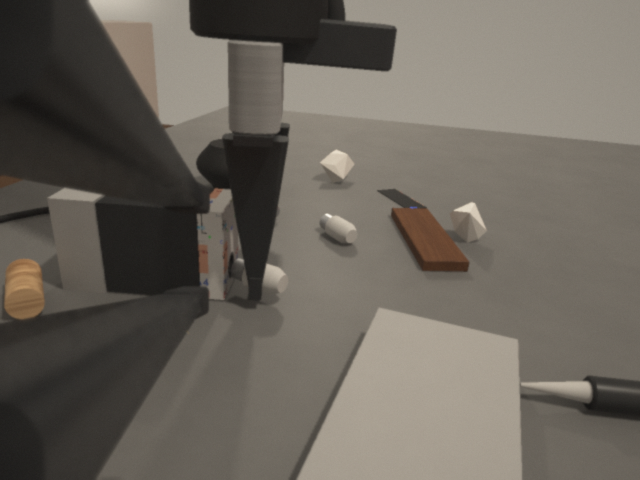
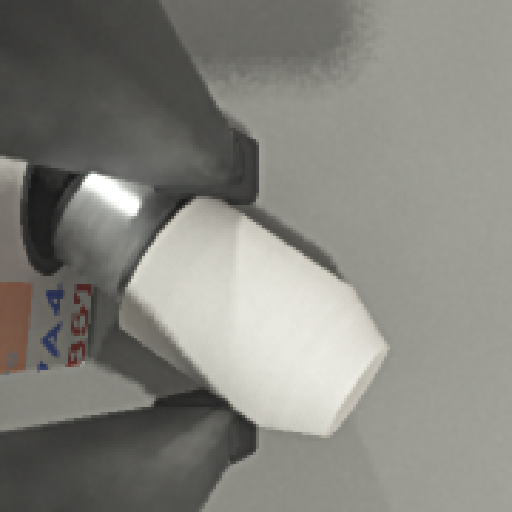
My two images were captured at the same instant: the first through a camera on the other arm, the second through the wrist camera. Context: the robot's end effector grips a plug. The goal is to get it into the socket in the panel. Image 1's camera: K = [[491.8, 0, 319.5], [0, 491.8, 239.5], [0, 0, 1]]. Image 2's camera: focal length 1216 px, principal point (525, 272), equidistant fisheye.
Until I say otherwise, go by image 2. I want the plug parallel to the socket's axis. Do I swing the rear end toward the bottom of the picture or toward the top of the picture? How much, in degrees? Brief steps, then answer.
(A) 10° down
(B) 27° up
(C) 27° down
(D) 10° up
Tip at (79, 199)
30 mm back along its center line: (280, 339)
If it were straight, that would be at (321, 223)
The difference has a component of 118.9 px toward the bottom of the picture
At about 8.78 px/mm, that's 118.9 / 8.78 = 13.5 mm
Its rear end leans asin(13.5 / 30) = 27° that way, so its tip points toward the top of the picture
=> B

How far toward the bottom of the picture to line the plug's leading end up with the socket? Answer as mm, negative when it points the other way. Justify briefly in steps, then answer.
Tip at (79, 199), socket at (54, 196)
Gap along the axis ≈ 2.5 mm
Pushed straight in, it lands at (61, 197)
Its miss has a component of 0.2 px toward the bottom of the picture
Scale that way ≈ 8.42 px/mm
Offset = 0.2 / 8.42 = 0.0 mm
=> 0.0

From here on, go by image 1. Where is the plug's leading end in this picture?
(234, 267)

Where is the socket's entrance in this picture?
(231, 265)

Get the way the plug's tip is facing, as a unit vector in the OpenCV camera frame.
[-0.86, -0.24, 0.45]

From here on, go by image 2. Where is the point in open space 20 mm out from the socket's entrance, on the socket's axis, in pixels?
(212, 212)

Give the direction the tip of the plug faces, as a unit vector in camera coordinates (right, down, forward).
[-0.84, -0.54, 0.05]

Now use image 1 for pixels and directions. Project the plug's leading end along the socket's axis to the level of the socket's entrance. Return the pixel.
(231, 267)
